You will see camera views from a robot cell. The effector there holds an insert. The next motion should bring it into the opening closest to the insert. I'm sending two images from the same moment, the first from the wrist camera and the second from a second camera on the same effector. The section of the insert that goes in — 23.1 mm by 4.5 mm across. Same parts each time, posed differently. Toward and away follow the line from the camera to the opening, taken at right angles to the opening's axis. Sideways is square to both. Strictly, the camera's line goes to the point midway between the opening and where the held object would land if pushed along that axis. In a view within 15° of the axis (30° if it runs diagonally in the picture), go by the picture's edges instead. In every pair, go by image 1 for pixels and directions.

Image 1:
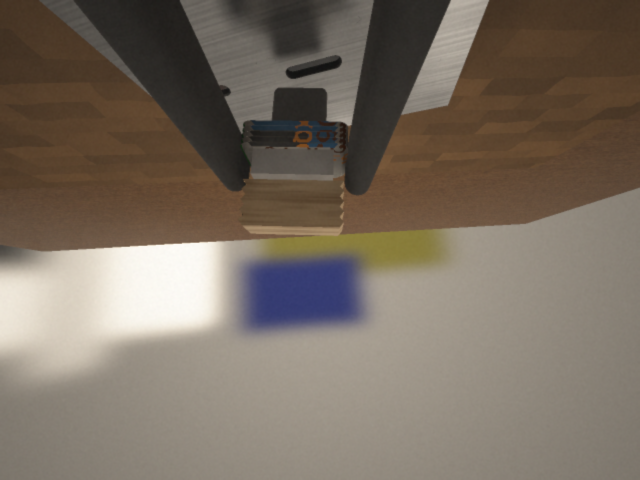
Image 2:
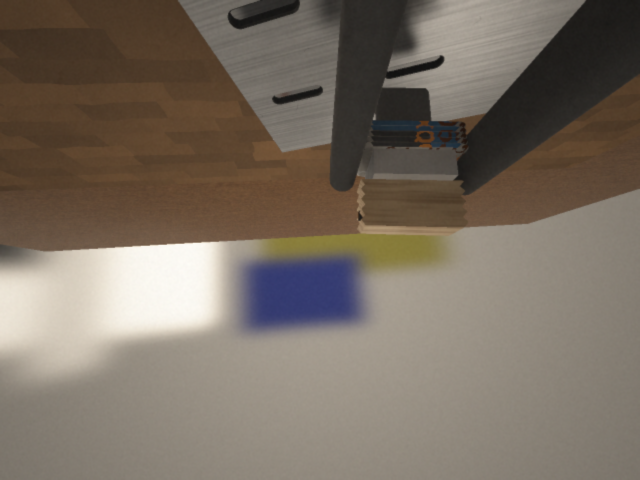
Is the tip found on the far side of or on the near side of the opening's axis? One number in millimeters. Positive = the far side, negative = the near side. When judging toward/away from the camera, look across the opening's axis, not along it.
+2
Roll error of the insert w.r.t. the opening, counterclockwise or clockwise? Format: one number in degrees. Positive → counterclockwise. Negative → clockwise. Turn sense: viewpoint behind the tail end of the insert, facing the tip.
-11.3
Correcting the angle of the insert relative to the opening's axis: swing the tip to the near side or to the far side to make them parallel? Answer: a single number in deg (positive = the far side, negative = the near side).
-2.0
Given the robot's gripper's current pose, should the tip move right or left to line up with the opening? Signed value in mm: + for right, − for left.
+6

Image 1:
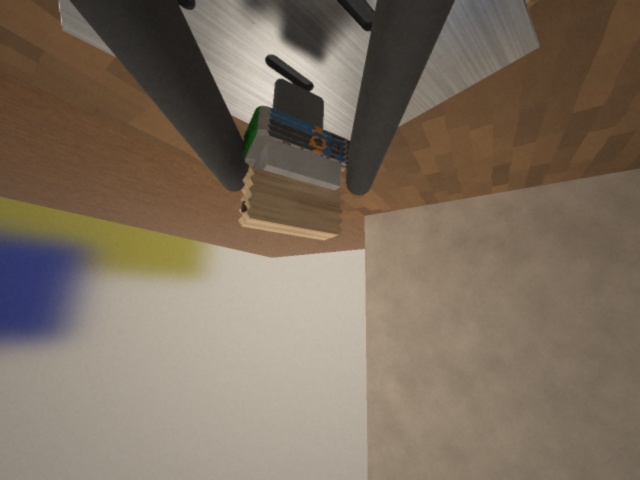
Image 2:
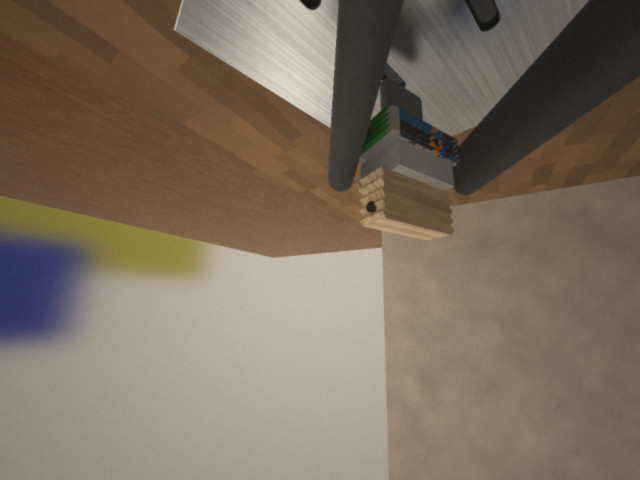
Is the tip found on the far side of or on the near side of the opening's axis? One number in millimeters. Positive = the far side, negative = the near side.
-3
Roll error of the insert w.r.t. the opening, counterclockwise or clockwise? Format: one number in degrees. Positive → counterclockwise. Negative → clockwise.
+10.7
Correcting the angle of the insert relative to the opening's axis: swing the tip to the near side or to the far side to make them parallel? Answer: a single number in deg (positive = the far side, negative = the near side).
0.0
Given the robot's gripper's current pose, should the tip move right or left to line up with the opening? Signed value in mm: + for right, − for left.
-5

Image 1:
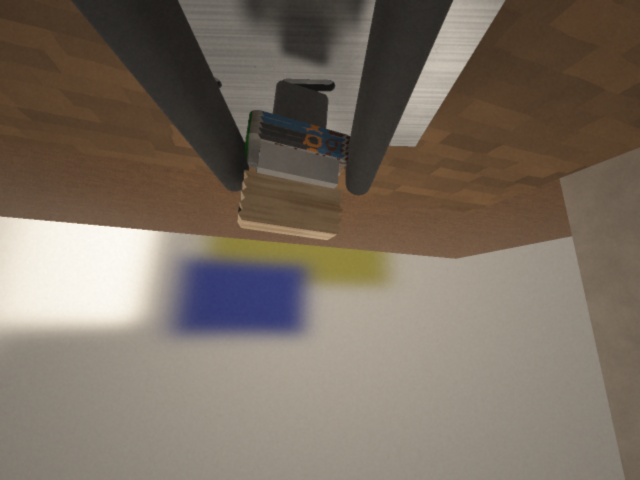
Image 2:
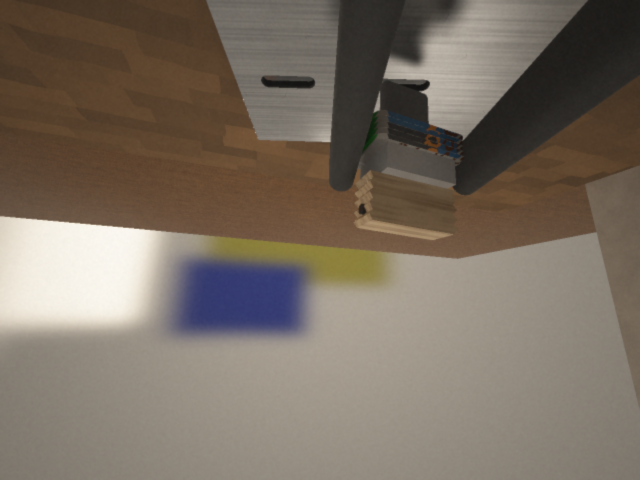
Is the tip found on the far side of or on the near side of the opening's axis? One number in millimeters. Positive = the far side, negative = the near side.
-6
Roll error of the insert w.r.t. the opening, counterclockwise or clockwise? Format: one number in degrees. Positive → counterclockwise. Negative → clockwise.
-18.1
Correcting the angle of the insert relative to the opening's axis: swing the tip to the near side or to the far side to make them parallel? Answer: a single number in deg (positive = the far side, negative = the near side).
+1.0
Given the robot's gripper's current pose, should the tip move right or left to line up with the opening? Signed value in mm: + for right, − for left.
+2

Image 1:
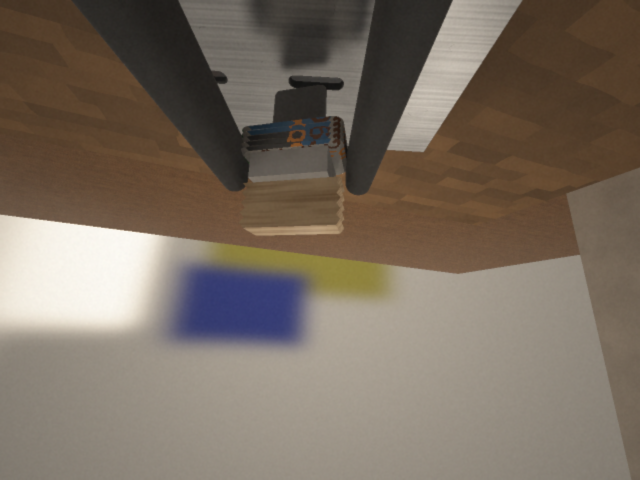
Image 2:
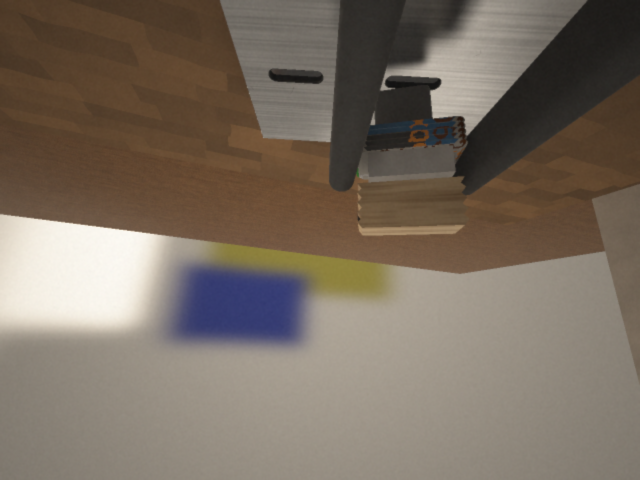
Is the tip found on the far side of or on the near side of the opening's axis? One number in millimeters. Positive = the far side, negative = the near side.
-2
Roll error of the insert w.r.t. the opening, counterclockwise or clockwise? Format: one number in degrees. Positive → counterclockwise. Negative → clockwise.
+11.7
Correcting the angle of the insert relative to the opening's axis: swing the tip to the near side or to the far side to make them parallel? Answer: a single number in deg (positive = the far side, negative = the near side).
+2.0
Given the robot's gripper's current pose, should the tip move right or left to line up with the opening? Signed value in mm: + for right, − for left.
+6

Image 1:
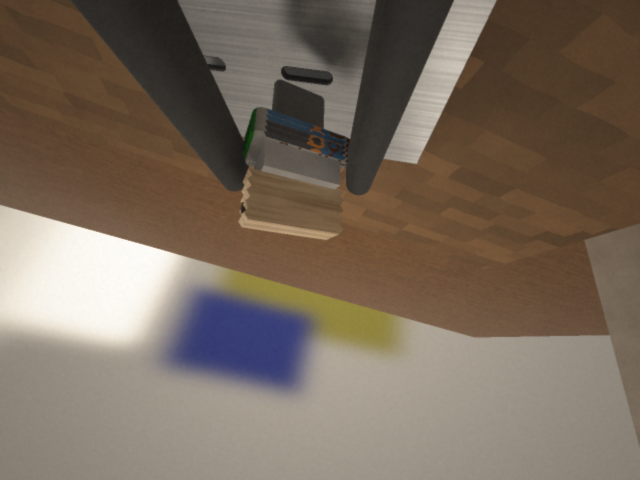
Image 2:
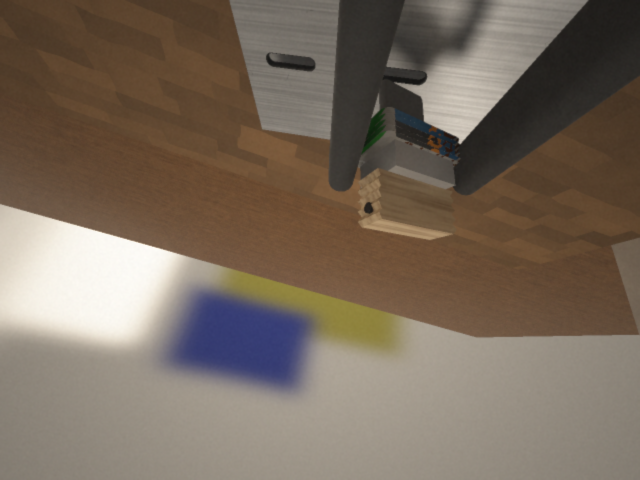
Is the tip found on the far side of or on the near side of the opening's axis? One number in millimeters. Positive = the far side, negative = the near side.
-3
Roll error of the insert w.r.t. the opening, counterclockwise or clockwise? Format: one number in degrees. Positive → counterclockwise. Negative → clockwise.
-27.6
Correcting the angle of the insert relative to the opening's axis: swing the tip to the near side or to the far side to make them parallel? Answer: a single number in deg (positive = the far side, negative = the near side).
+6.8
